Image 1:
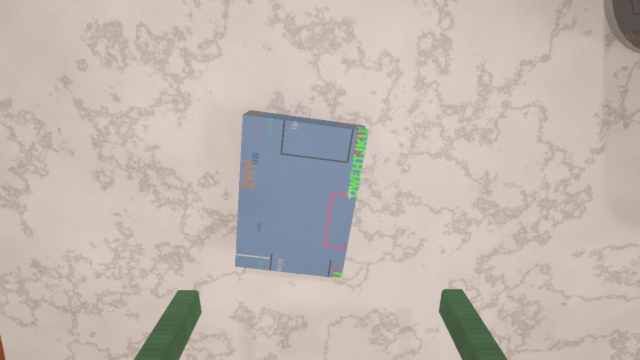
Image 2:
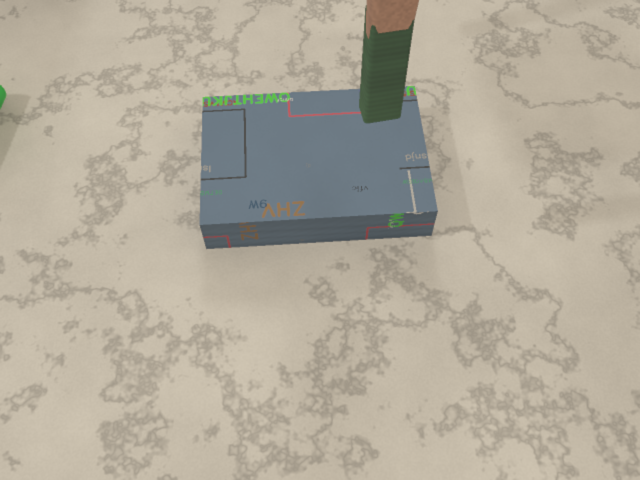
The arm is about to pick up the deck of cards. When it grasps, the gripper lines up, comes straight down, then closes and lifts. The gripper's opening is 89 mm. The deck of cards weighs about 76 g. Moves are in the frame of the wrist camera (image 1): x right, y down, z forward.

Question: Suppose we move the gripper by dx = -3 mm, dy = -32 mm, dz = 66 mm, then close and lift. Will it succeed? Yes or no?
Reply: Yes

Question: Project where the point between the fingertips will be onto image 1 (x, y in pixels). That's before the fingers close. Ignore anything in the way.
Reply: (314, 202)

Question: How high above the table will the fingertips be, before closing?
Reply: 4 mm

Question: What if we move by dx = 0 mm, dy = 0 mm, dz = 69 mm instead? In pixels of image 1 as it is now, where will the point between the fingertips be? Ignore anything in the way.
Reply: (320, 256)

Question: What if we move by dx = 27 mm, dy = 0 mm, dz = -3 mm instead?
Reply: (395, 304)

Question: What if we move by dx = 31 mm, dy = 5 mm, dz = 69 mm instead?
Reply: (372, 264)

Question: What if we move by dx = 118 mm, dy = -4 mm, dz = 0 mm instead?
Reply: (638, 291)

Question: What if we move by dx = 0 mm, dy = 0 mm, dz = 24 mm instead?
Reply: (320, 280)

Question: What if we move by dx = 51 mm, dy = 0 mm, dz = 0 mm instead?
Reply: (457, 301)

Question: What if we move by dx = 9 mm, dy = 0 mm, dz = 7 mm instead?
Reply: (342, 294)
